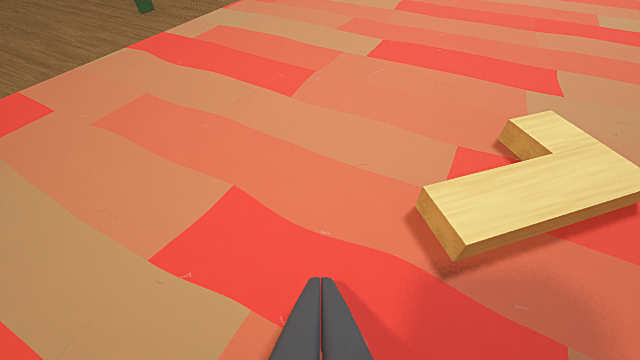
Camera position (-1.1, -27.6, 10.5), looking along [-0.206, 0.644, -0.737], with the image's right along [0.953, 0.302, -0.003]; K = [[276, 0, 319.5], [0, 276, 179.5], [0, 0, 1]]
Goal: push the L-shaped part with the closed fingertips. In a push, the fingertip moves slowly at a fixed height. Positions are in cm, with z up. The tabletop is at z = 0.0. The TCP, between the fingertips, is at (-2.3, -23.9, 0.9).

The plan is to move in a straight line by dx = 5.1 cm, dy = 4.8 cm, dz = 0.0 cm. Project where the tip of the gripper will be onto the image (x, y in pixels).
(469, 212)

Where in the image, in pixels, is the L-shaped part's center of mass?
(537, 180)

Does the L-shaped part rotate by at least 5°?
No.

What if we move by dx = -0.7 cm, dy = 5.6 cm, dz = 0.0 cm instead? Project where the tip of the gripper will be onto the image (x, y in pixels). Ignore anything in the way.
(341, 170)

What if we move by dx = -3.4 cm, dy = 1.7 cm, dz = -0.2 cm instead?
(255, 223)
